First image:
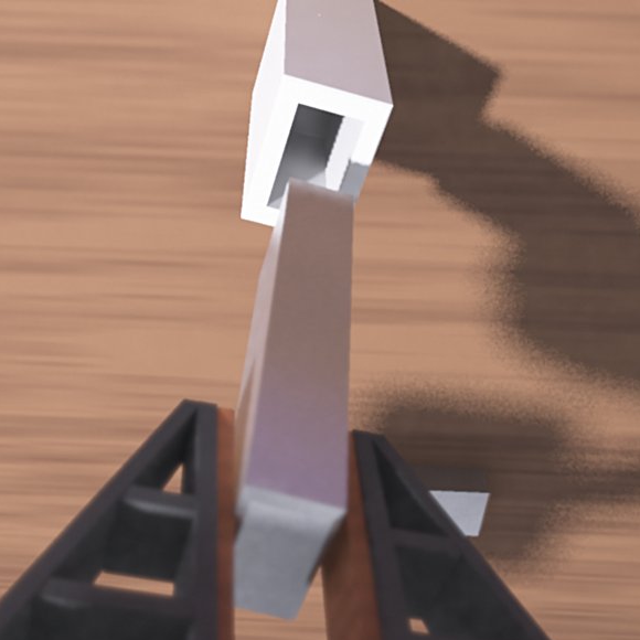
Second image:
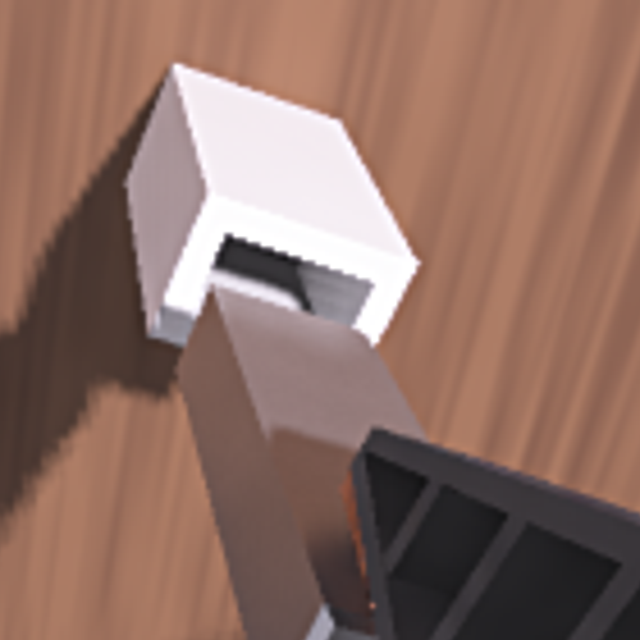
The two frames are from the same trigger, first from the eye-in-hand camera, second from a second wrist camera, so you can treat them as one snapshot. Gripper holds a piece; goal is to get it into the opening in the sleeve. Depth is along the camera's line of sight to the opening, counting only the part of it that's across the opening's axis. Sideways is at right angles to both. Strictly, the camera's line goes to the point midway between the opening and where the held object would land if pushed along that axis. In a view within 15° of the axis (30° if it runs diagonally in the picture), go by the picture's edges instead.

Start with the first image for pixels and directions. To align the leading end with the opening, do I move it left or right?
right
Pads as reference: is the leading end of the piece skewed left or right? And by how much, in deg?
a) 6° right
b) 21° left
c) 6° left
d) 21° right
a
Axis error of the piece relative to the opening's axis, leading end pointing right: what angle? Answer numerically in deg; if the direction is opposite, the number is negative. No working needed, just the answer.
3
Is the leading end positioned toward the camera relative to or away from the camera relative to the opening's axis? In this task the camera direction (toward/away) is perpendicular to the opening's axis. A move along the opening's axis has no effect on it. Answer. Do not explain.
away
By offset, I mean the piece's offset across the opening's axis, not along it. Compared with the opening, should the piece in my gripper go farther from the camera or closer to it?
It should go closer to the camera.
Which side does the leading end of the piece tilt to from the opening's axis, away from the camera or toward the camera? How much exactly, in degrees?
away, 1°
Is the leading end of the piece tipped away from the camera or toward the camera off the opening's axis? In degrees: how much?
away, 1°
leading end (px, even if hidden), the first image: [305, 234]
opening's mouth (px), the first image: [313, 165]
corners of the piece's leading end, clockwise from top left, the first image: [294, 181], [346, 196], [315, 283], [267, 269]
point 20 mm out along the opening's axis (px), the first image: [315, 232]
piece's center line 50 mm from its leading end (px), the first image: [279, 477]
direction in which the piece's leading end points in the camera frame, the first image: [0.10, -0.64, 0.76]
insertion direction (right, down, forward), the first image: [0.04, -0.65, 0.76]
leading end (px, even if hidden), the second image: [268, 347]
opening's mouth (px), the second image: [281, 301]
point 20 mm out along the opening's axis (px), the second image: [308, 384]
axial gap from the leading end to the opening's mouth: 14.7 mm
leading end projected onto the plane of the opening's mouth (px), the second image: [251, 288]
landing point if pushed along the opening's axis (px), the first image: [304, 185]
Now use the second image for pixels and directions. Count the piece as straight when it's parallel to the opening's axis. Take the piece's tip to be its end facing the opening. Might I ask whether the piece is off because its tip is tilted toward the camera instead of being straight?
No
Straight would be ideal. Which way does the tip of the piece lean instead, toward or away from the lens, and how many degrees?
Away from the lens, 3°
